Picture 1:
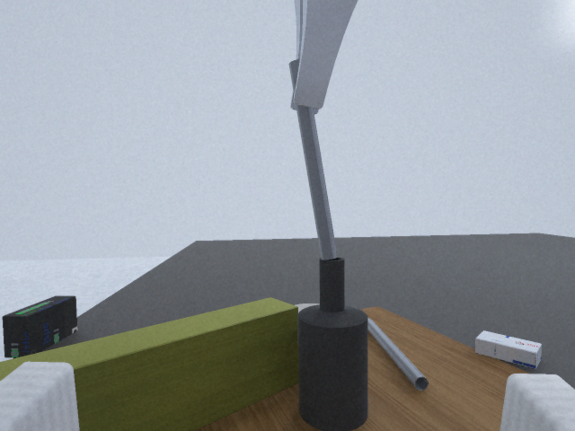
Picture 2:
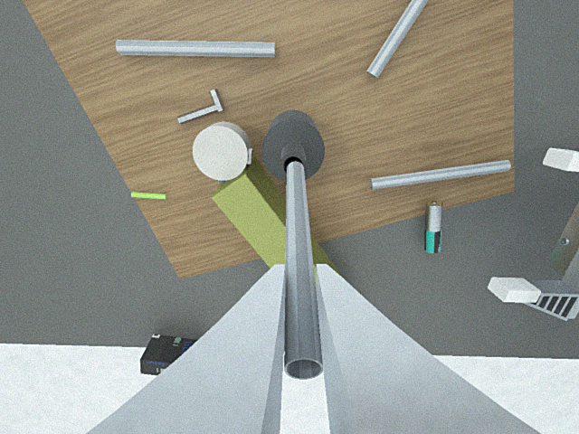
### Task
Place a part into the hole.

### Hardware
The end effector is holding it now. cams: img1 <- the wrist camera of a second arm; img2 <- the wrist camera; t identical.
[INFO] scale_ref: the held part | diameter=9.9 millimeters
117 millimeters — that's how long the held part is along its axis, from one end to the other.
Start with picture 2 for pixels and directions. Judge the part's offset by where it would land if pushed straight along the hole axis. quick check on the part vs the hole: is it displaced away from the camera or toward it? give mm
away from the camera, 1.8 mm
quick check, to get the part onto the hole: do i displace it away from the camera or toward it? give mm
toward the camera, 1.8 mm
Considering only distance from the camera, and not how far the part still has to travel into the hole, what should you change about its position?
Move it closer to the camera
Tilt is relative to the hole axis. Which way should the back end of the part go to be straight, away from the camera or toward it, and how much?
Toward the camera, 9.1 degrees.
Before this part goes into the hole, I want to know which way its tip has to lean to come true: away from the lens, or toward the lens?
Away from the lens
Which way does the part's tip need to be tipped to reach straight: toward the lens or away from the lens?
Away from the lens, by 9.1°.
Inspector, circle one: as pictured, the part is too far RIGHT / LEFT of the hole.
Right
